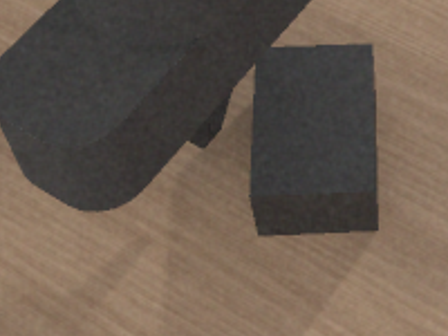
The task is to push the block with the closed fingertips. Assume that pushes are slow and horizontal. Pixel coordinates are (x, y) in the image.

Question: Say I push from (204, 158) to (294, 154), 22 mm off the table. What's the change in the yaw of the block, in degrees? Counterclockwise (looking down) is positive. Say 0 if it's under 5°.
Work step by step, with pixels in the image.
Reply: In the image, it goes mostly right.
The center of mass is at (316, 138). Projected to the push's height, it's at (314, 124).
The push's line passes below the center of mass.
Pushing right, below the center of mass, turns it counterclockwise.
Answer: 19
